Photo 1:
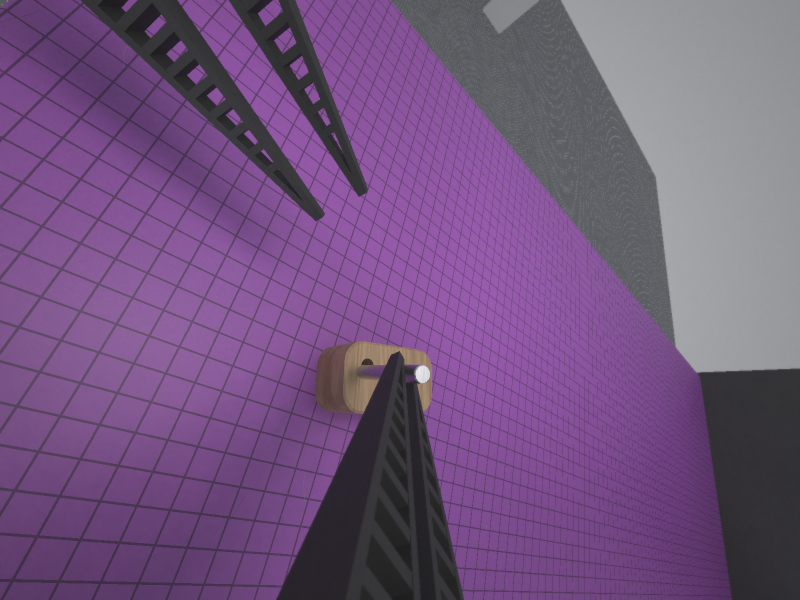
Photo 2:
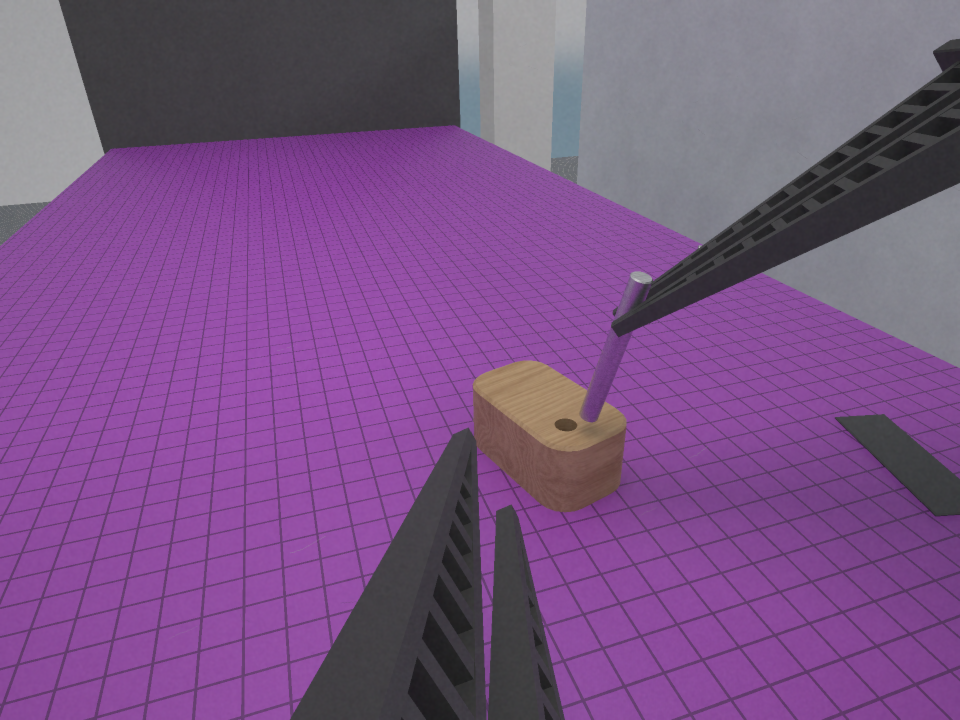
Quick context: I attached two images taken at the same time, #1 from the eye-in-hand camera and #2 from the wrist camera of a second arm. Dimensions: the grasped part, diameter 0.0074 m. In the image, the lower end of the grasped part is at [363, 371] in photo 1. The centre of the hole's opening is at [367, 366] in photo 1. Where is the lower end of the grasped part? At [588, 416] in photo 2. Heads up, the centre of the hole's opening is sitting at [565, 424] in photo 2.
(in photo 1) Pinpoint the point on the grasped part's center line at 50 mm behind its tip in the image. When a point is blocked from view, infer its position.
[409, 373]
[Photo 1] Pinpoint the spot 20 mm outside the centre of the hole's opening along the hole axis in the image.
[390, 364]
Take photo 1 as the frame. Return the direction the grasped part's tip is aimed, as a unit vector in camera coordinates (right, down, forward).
[-0.47, 0.16, 0.87]
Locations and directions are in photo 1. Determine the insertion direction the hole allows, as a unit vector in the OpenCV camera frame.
[-0.66, 0.19, 0.72]
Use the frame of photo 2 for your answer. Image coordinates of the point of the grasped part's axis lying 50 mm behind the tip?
[631, 305]
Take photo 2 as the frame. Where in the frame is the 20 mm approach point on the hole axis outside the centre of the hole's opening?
[568, 380]
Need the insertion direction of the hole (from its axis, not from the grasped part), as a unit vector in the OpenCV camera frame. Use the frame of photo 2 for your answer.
[0.02, 0.88, 0.48]
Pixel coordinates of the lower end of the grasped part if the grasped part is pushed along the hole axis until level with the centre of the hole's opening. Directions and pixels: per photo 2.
[587, 431]
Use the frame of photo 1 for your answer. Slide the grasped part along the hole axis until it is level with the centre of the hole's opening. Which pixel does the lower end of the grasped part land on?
[355, 372]
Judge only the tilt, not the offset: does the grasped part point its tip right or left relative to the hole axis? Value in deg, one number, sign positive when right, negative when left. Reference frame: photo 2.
-13
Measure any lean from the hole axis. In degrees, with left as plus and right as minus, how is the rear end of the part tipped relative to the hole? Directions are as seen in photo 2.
-13°
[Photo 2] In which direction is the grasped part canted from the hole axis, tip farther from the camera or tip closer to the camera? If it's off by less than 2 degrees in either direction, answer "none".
farther
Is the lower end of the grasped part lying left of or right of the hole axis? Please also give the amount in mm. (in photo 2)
right, 8.2 mm
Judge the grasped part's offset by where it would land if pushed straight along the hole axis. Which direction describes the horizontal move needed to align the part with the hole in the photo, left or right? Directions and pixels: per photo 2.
Left
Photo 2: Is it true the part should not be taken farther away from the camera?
No
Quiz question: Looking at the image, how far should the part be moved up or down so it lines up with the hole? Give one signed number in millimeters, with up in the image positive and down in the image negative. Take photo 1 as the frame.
+2.7 mm
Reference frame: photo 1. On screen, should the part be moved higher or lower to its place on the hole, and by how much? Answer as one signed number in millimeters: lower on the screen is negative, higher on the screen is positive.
+2.7 mm
